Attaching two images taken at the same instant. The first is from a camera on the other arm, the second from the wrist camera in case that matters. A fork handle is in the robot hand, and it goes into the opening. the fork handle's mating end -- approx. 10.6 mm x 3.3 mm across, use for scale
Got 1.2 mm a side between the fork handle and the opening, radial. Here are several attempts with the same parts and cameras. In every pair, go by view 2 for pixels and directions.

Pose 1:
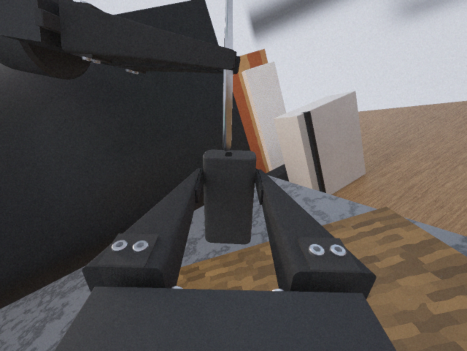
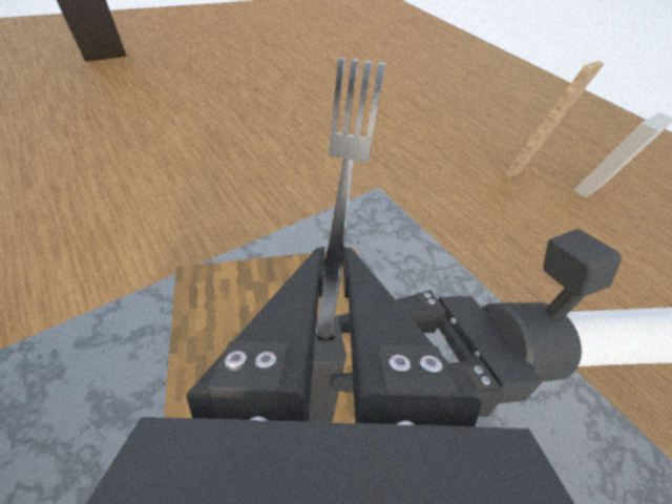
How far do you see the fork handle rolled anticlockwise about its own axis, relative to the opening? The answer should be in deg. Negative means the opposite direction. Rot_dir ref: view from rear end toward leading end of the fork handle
-27

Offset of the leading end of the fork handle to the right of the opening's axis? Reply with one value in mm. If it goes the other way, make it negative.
-1.6

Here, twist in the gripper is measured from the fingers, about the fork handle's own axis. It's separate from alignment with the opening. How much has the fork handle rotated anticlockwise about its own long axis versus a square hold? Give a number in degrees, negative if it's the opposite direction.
-17

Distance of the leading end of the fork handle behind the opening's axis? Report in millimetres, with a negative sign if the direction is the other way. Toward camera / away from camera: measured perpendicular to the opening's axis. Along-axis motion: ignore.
-2.0

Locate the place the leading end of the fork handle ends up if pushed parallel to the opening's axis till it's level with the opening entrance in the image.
(323, 339)

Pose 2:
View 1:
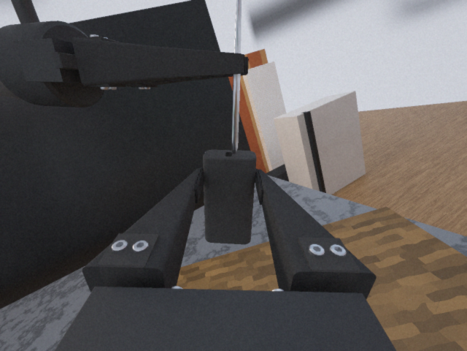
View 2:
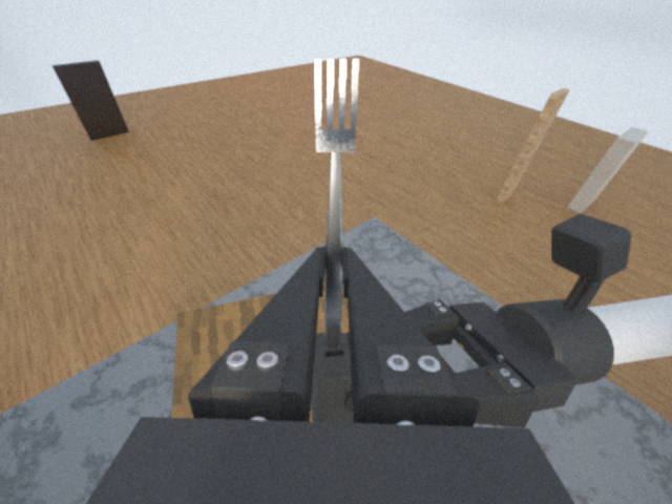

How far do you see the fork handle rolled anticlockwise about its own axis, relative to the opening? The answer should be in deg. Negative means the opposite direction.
-13

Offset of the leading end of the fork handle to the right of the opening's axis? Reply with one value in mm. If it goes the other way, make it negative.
-1.2

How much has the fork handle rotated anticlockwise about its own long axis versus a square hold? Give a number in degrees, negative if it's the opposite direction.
0

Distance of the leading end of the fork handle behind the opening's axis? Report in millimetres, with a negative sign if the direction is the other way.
+4.5

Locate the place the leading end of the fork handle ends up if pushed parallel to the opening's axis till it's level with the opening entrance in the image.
(332, 348)
